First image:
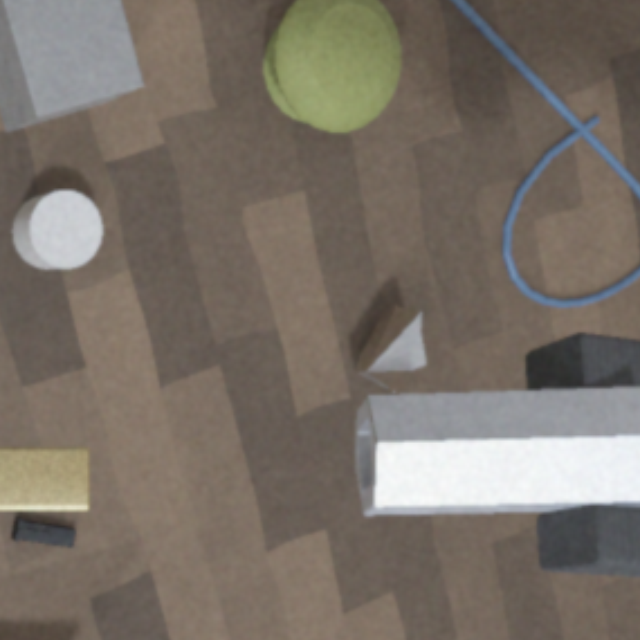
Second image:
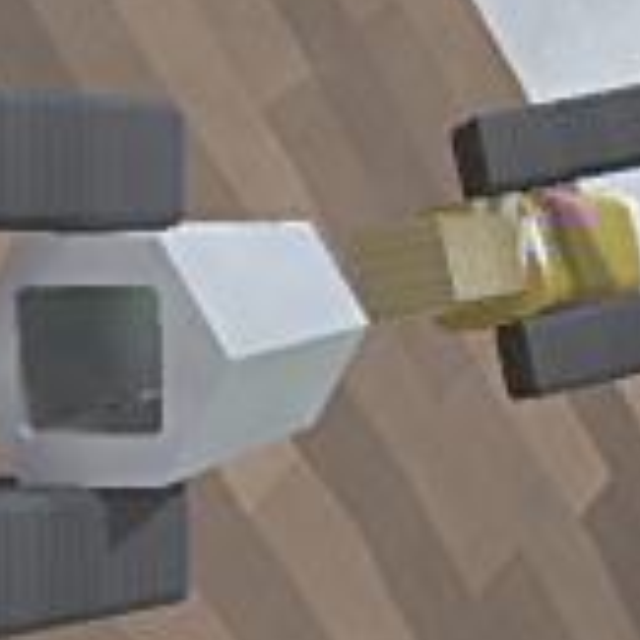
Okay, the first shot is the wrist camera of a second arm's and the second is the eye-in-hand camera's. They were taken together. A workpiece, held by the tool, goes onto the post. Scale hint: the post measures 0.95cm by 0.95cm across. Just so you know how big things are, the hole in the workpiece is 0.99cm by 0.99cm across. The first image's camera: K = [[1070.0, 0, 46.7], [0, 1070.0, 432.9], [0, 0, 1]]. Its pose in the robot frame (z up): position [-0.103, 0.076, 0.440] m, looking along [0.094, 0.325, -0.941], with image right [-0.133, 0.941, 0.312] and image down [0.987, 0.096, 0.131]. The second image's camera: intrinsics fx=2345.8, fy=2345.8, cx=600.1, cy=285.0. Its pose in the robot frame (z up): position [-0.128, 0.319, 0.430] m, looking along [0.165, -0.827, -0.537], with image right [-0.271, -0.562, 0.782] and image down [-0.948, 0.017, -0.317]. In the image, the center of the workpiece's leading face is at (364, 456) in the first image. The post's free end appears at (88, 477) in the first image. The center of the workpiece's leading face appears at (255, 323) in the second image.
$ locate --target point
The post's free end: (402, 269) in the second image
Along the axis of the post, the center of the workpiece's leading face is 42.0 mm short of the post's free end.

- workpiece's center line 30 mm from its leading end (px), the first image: (571, 451)
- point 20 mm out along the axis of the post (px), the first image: (220, 478)
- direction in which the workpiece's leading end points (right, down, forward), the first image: [-0.99, 0.03, 0.12]
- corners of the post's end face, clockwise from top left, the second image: (347, 233), (437, 212), (458, 305), (368, 325)
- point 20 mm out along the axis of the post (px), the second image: (344, 274)
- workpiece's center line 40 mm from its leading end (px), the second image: (89, 360)
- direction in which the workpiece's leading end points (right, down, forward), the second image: [0.13, -0.04, 0.99]
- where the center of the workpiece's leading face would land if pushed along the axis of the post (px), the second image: (393, 305)
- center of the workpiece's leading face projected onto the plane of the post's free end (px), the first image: (89, 456)
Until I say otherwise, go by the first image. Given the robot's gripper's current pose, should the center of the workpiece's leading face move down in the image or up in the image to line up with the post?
down
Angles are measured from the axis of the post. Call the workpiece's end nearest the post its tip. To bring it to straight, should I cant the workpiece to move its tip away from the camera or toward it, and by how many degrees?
Tip toward the camera, 3°
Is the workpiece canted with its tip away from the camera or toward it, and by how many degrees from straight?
Tip away from the camera, 3°
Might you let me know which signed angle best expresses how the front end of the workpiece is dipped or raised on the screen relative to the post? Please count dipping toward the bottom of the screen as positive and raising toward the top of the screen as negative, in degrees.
+2°
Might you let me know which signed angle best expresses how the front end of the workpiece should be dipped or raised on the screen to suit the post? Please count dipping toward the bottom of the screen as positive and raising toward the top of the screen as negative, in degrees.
-2°
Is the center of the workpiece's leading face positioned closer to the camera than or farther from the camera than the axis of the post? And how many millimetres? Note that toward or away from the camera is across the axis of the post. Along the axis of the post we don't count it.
farther, 1.6 mm
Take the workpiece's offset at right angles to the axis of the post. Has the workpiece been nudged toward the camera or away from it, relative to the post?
Away from it
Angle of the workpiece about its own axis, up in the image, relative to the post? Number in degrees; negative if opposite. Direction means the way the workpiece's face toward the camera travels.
12
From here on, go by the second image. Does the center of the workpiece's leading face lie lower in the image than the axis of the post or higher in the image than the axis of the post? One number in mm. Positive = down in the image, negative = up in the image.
3.5
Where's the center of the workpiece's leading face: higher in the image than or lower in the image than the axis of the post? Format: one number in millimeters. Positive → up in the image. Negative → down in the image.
-3.5
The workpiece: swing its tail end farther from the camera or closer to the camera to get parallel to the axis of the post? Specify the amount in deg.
farther, 3 degrees
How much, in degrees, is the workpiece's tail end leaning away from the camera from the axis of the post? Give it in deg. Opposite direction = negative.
-3
